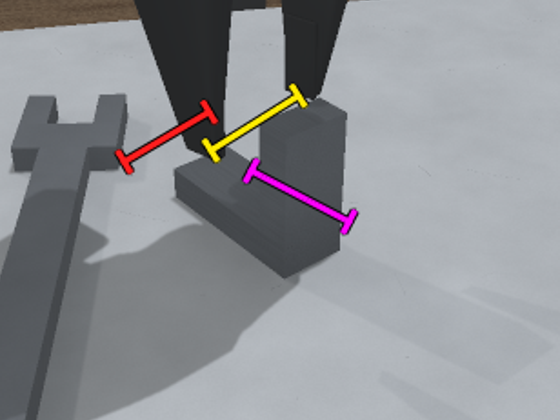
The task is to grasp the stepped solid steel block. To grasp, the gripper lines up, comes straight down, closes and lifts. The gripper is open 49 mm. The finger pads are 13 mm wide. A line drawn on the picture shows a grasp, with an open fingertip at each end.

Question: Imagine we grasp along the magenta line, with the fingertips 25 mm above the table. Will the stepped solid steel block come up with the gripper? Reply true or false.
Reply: true
